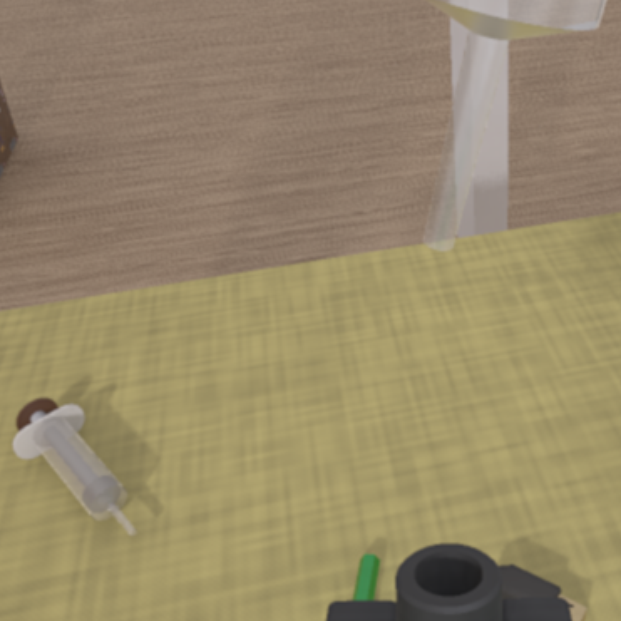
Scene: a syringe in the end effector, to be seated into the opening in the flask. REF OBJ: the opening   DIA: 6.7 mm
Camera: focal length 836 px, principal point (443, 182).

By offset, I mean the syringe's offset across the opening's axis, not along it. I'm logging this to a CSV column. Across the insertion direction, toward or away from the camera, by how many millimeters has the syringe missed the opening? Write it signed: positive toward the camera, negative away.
-5.0
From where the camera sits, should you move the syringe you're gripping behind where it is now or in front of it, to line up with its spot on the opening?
In front
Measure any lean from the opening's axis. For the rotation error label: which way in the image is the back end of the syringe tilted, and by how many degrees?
Right, 13°
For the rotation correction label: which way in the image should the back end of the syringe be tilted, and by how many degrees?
Left, 13°
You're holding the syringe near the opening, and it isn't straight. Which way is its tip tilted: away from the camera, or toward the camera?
away
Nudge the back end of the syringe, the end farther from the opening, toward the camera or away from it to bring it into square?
Away from it
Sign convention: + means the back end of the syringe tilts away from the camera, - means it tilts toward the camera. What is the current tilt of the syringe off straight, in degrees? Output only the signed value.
-11
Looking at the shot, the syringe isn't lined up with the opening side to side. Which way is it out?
Left
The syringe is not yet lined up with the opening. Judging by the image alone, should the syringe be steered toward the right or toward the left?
Toward the right
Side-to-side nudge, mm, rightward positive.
0.7 mm
